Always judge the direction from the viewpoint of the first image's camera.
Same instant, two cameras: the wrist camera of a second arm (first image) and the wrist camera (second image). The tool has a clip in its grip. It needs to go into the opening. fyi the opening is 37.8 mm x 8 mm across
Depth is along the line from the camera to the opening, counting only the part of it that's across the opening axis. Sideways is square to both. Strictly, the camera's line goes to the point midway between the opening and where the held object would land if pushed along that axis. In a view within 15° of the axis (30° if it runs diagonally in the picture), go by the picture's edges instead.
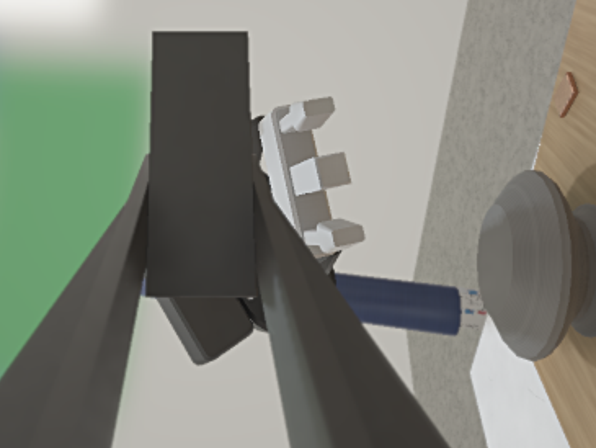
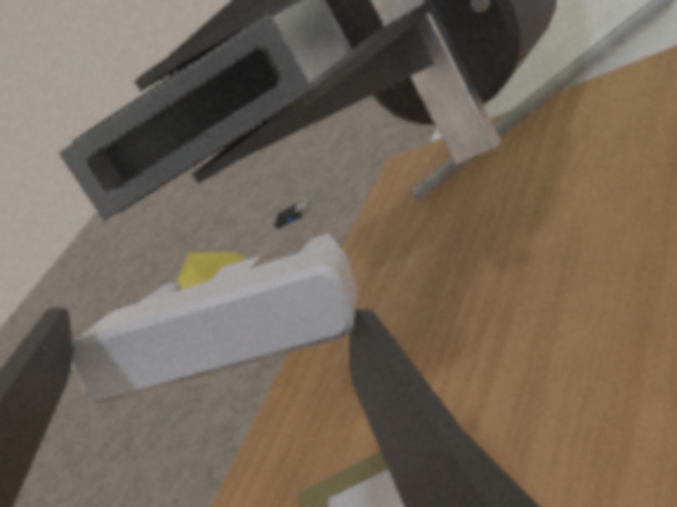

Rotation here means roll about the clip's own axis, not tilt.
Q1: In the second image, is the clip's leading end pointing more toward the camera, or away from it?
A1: away
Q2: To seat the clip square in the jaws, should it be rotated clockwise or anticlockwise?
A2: anticlockwise
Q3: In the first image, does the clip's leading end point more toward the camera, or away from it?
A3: toward
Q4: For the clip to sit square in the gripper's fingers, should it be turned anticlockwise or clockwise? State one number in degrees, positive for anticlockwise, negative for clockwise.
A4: +21
